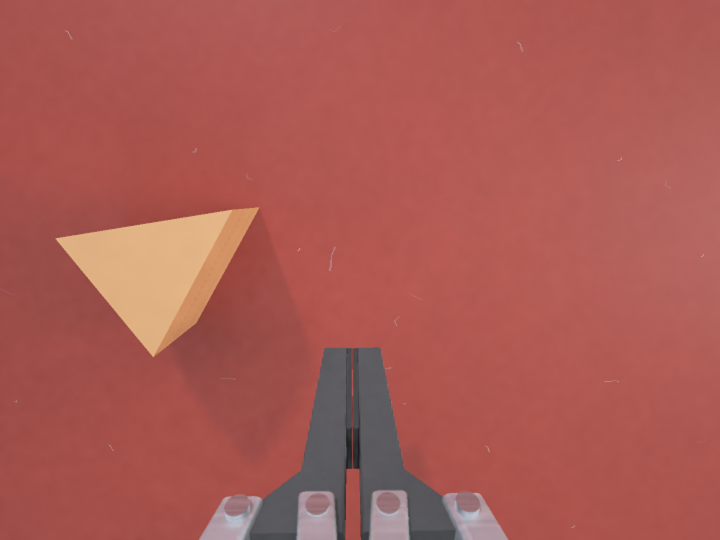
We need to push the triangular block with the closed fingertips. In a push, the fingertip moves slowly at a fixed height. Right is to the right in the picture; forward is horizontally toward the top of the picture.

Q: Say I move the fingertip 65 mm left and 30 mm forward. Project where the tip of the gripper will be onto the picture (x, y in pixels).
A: (147, 277)

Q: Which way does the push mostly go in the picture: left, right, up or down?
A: left

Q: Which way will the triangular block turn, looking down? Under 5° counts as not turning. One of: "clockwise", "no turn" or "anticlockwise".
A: clockwise
